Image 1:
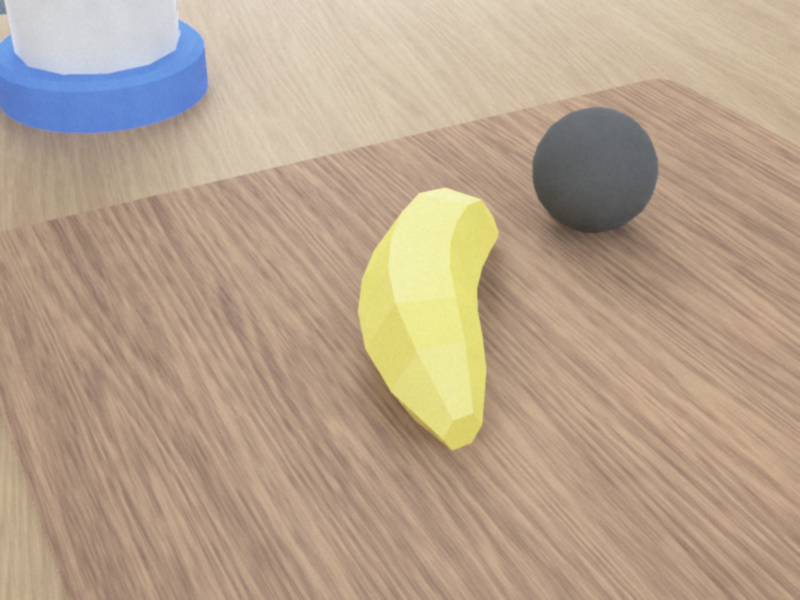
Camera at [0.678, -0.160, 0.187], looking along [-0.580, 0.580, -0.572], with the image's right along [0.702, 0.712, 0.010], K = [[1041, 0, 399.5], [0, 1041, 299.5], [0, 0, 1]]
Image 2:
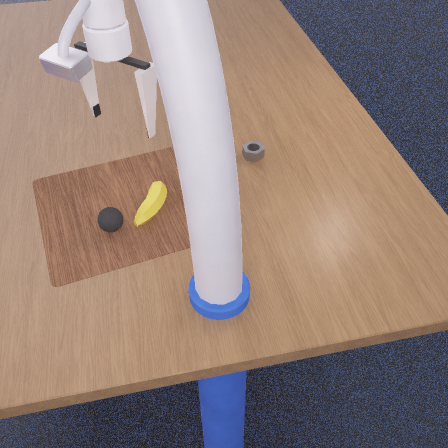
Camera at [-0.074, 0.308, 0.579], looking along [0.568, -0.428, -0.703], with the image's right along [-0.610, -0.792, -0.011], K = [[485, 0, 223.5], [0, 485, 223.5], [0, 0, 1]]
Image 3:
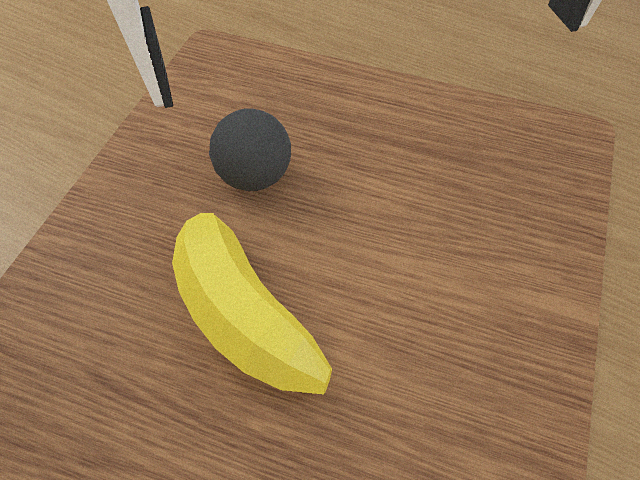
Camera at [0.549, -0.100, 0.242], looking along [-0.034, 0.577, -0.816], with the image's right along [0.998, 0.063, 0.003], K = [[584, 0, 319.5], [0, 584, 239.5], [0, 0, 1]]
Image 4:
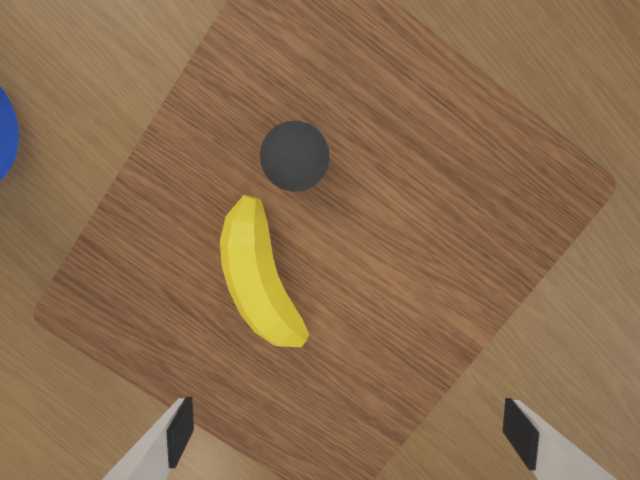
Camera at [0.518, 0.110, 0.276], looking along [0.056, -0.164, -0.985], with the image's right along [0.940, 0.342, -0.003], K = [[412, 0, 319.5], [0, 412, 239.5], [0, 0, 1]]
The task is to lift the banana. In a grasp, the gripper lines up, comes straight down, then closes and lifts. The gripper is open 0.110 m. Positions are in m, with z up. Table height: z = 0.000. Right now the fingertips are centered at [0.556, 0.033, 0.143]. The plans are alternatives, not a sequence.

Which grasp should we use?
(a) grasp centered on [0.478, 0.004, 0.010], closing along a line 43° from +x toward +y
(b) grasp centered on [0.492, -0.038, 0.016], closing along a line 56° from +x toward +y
(a)
